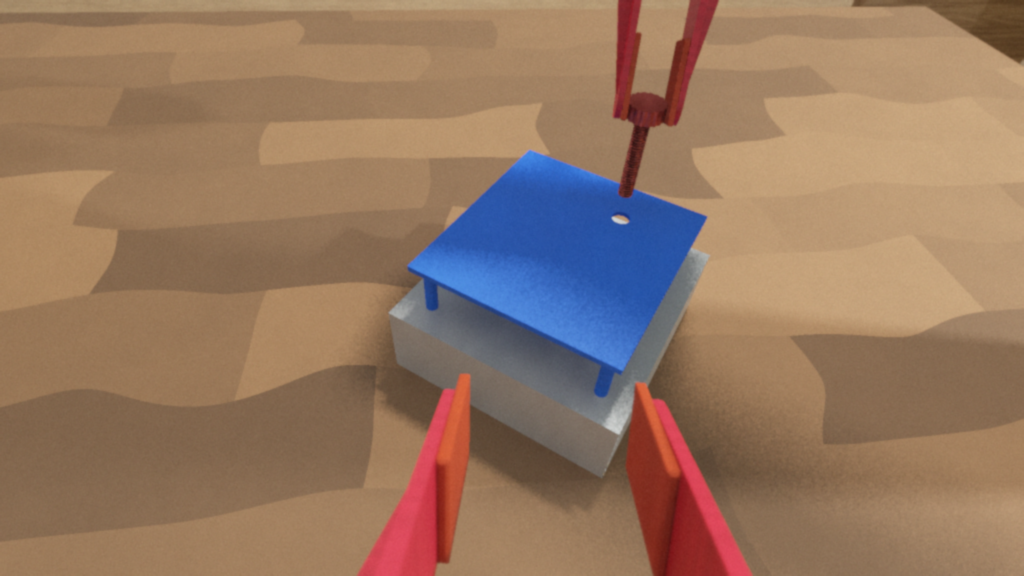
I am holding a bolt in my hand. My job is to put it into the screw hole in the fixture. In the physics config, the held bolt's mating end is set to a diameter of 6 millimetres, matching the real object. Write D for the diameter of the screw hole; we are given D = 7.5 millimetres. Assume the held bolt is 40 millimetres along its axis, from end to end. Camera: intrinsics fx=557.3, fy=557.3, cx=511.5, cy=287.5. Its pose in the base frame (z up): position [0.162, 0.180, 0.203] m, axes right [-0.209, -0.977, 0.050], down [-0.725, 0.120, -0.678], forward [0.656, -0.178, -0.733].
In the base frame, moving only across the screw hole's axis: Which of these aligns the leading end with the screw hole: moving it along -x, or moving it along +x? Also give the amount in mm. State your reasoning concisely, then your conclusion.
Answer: Move right ≈ 0.7 mm, along [-0.48, -0.88, 0.00]
Move farther from the camera ≈ -4.4 mm, along [0.88, -0.48, 0.00]
x: 0.7 × -0.48 + -4.4 × 0.88 = -4.2 mm
So: -x, 4.2 mm
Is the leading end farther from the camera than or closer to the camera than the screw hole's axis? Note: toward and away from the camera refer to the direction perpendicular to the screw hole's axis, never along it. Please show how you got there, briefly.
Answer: Leading end at (625, 194), screw hole at (621, 216)
Gap along the axis ≈ 8.2 mm
Pushed straight in, it lands at (621, 209)
Its miss has a component of 6.7 px farther from the camera
Scale that way ≈ 1.52 px/mm
Offset = 6.7 / 1.52 = 4.4 mm
So: Farther
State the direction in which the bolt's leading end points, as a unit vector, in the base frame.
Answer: [0.00, 0.00, -1.00]
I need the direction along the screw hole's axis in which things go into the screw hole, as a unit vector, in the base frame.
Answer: [0.00, 0.00, -1.00]
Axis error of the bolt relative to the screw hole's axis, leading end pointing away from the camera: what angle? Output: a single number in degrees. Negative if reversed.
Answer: 0
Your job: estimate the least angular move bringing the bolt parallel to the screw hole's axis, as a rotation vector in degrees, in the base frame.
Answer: [0, 0, 0]
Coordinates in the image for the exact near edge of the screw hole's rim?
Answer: (619, 222)
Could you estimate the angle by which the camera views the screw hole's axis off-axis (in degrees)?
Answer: 52°
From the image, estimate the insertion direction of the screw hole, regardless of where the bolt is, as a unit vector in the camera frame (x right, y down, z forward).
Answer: [-0.05, 0.68, 0.73]
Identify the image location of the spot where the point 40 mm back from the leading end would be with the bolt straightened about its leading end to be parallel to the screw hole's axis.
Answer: (647, 102)
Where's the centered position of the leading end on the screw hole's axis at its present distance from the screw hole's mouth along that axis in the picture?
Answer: (625, 200)
